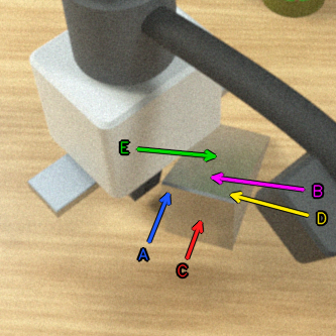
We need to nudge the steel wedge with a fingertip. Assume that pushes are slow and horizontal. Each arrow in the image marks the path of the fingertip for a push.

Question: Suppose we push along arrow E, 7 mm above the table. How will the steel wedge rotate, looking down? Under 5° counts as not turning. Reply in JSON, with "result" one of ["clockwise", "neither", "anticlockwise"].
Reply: {"result": "clockwise"}
